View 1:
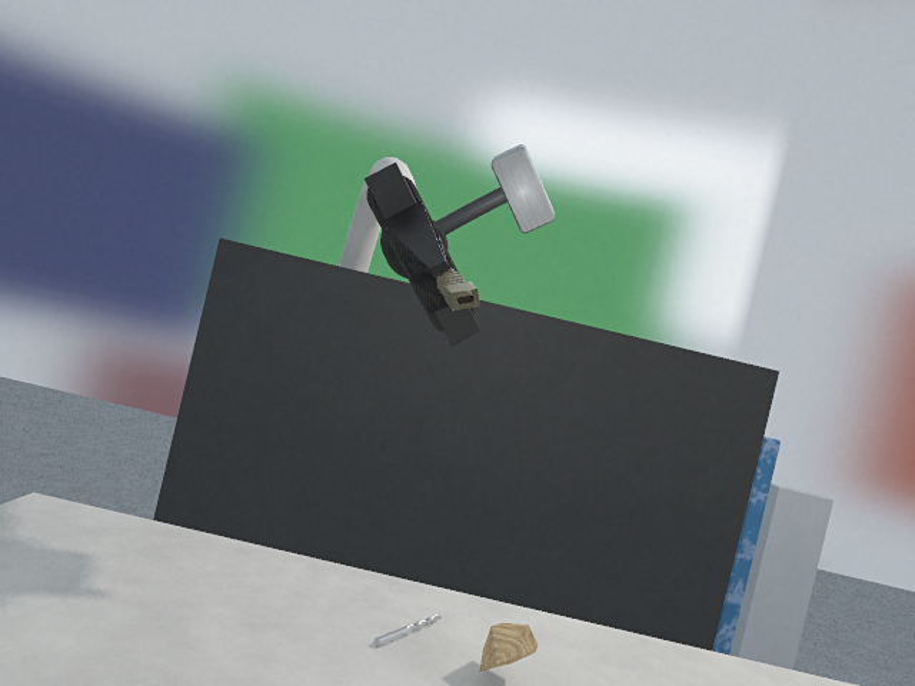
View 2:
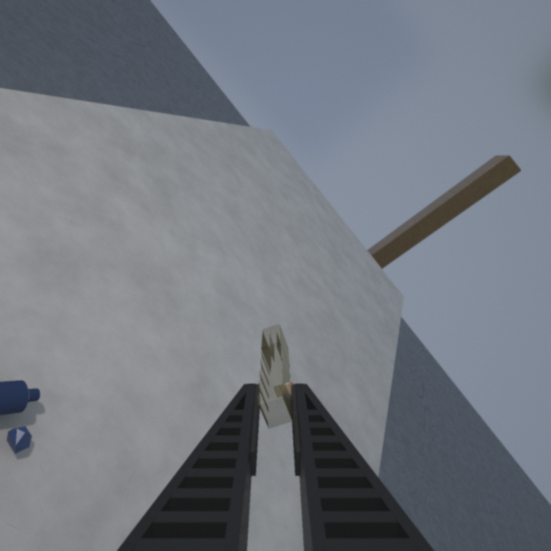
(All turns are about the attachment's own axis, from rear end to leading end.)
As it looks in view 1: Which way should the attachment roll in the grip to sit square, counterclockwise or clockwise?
counterclockwise
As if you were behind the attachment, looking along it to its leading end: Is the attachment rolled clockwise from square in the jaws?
no
